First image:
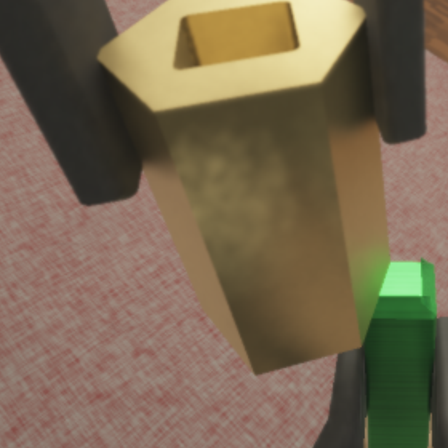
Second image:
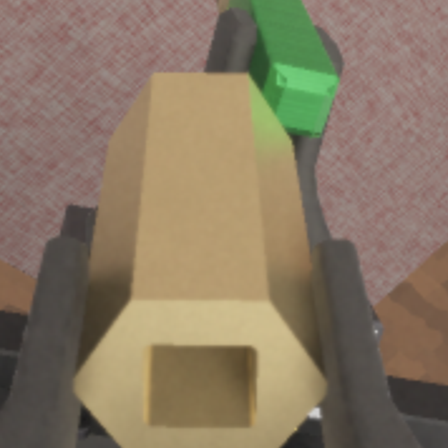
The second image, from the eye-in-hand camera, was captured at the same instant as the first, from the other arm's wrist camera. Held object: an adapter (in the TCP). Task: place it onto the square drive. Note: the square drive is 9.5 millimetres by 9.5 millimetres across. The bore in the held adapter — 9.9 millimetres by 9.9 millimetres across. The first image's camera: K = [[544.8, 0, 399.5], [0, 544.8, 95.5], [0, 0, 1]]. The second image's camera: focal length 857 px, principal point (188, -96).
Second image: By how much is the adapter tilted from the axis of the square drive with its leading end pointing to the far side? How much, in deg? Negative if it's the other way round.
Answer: -3

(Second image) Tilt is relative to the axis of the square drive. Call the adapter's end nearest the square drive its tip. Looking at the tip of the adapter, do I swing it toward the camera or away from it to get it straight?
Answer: Away

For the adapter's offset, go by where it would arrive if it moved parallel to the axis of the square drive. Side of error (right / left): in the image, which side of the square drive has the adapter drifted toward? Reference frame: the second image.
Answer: Left

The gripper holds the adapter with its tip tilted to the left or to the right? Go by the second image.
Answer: The tip is tilted to the right.

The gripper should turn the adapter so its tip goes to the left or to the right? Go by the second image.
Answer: So the tip goes to the left.

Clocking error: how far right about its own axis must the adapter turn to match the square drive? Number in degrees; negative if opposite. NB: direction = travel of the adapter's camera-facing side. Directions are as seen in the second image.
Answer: +15

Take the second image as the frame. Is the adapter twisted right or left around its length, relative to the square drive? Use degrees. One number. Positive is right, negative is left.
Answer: -15

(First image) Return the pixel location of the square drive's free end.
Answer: (400, 278)

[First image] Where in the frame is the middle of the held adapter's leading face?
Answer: (299, 286)

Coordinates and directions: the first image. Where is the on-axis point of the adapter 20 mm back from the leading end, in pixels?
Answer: (269, 164)

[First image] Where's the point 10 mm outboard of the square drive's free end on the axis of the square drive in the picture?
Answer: (401, 221)

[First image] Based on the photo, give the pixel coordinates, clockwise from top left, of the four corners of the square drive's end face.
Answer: (372, 255), (428, 256), (430, 303), (369, 302)

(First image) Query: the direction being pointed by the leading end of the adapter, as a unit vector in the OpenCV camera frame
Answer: [0.04, 0.82, 0.58]

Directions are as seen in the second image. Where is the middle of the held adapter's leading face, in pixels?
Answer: (200, 139)

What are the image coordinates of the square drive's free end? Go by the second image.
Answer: (298, 109)

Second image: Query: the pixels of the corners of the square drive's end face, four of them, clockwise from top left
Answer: (279, 77), (336, 89), (318, 140), (262, 129)

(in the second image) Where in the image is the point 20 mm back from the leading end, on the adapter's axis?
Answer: (200, 258)

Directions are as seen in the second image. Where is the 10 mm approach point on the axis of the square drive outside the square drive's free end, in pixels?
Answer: (314, 152)

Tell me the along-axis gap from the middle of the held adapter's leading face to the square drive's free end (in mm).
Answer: 3.9

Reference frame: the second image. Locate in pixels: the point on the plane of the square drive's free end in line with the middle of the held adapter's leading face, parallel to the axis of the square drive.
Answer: (198, 123)

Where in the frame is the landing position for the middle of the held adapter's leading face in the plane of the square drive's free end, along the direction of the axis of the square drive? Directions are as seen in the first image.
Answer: (302, 307)
